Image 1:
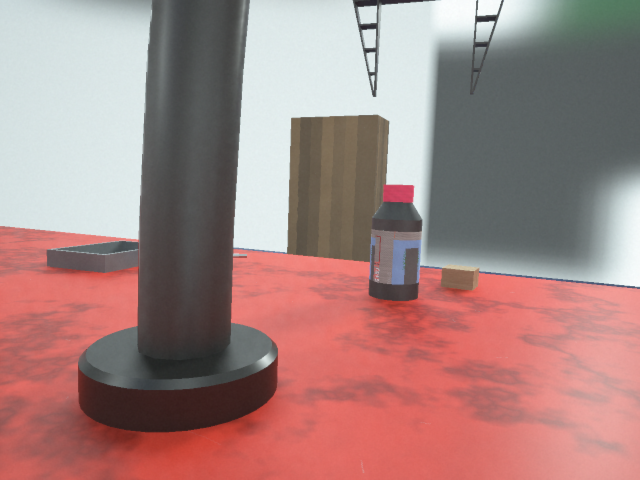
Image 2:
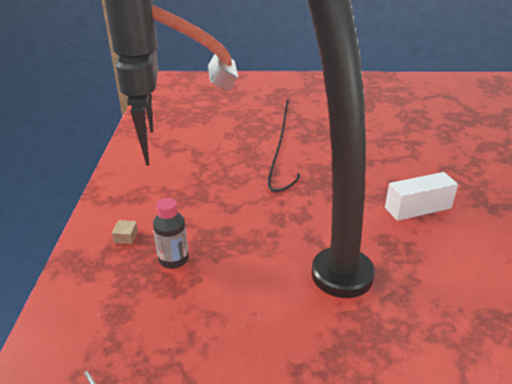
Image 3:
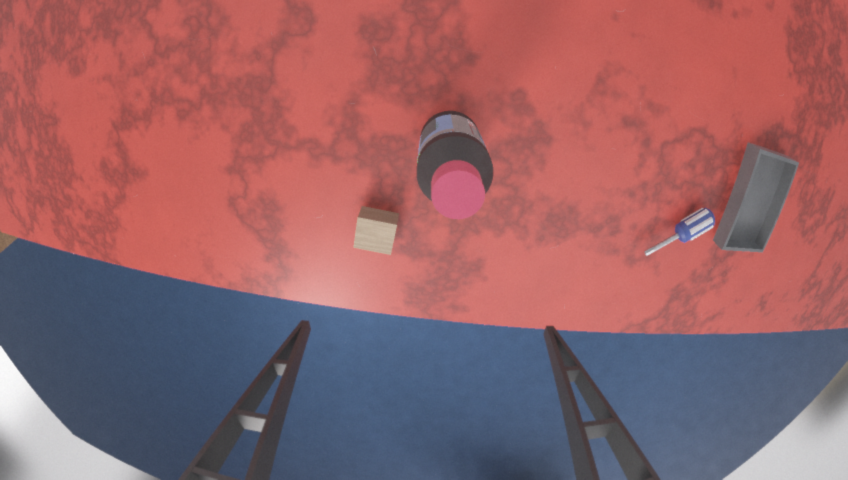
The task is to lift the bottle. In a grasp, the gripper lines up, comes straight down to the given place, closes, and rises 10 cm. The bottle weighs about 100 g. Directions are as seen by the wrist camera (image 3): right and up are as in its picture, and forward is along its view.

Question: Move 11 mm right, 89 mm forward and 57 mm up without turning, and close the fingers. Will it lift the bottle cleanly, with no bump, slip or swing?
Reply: No.

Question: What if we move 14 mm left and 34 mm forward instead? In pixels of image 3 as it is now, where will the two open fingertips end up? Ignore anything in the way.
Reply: [303, 307] and [490, 313]

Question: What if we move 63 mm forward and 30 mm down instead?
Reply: [347, 353] and [504, 356]

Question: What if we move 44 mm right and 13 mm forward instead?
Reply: [431, 319] and [628, 315]

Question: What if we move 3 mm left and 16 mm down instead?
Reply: [306, 366] and [535, 372]

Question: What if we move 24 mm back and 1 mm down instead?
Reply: [286, 346] and [569, 352]

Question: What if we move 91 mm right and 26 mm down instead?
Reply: [554, 387] and [715, 365]

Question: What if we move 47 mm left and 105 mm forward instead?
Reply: [290, 286] and [418, 291]
